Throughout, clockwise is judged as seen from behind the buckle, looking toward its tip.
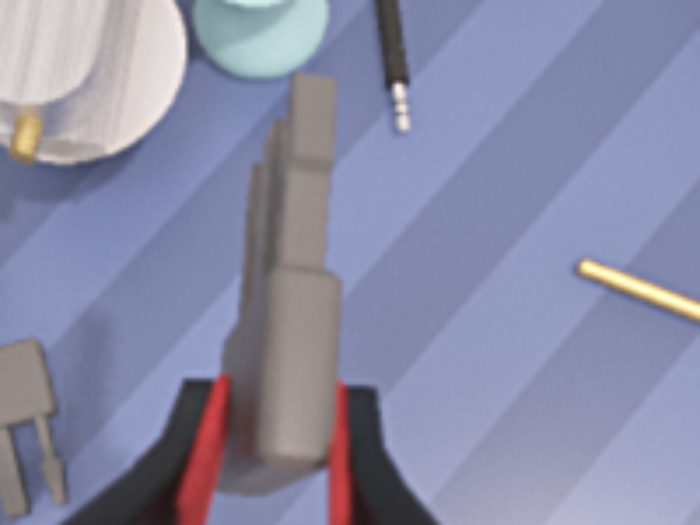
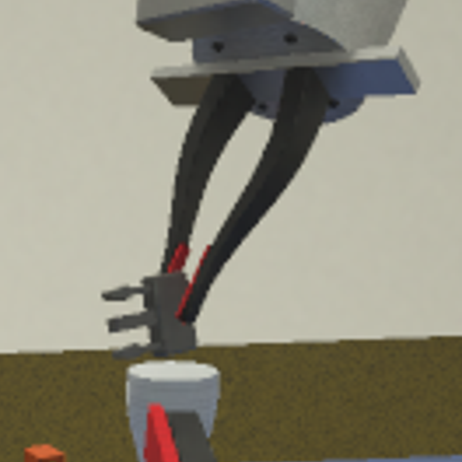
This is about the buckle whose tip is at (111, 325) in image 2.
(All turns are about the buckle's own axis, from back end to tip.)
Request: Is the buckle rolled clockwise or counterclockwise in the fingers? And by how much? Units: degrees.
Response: 14 deg clockwise
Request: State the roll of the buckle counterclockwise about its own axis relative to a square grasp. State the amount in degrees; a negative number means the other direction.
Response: -14
